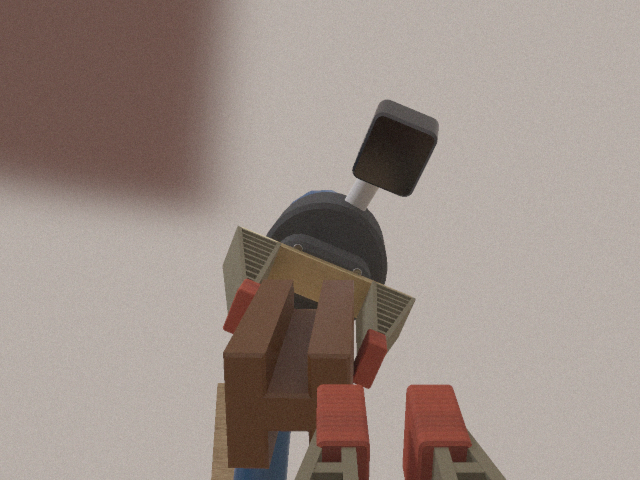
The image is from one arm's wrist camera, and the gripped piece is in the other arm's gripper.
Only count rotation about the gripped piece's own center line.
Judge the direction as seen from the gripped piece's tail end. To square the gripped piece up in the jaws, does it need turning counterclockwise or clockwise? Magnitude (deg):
Counterclockwise, 22.7°
